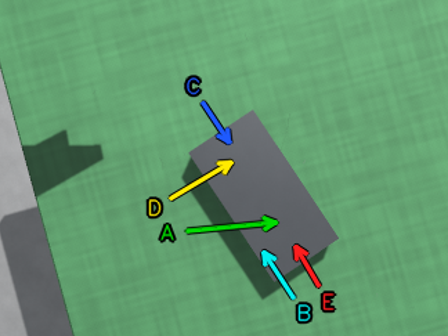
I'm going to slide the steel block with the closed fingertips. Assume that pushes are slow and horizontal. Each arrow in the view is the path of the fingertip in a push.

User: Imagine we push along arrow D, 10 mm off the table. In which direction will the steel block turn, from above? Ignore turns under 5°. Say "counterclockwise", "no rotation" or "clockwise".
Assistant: clockwise
